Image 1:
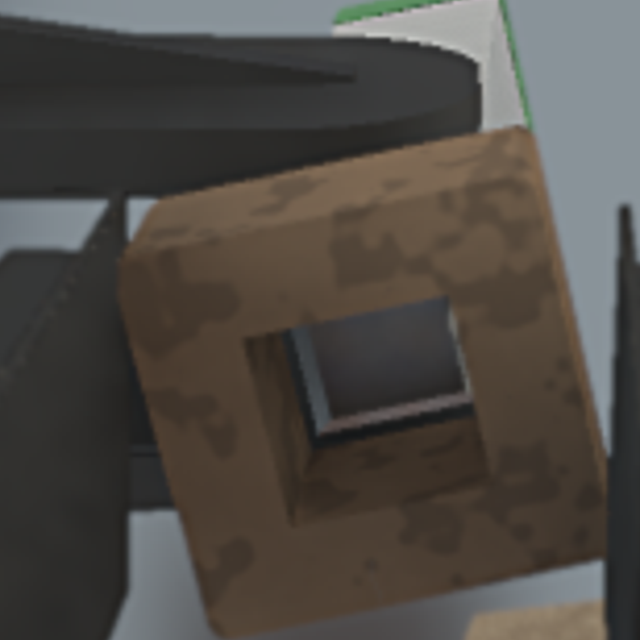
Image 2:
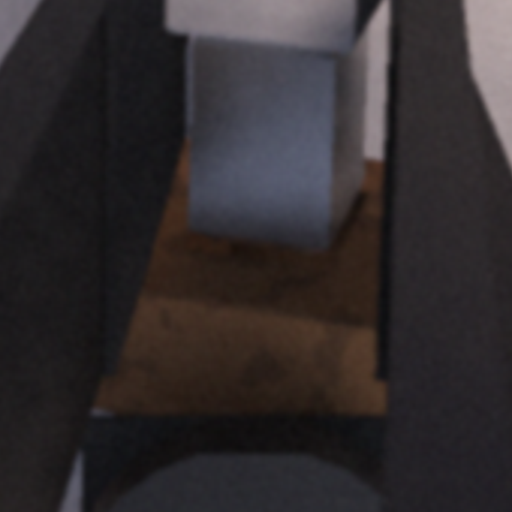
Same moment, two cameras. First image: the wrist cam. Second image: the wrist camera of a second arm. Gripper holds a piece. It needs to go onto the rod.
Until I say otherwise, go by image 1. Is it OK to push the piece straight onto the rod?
Yes. It's lined up and straight, so guide it straight on.

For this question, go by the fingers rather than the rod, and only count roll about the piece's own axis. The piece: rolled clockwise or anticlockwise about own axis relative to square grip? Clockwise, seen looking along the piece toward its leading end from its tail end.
Anticlockwise

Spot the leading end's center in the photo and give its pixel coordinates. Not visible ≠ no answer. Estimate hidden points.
x=382, y=343

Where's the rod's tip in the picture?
x=383, y=342

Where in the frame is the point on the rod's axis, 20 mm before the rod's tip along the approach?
x=353, y=495

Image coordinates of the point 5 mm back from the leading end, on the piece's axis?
x=376, y=377

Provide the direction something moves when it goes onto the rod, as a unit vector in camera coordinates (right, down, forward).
[-0.06, -0.21, 0.98]

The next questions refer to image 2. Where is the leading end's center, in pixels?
x=279, y=219

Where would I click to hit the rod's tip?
x=278, y=217

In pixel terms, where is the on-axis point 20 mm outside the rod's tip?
x=271, y=448

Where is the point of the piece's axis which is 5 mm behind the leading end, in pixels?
x=277, y=278

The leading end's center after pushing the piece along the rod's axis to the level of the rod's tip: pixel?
x=279, y=217

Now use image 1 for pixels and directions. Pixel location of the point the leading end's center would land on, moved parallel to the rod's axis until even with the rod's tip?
x=383, y=342
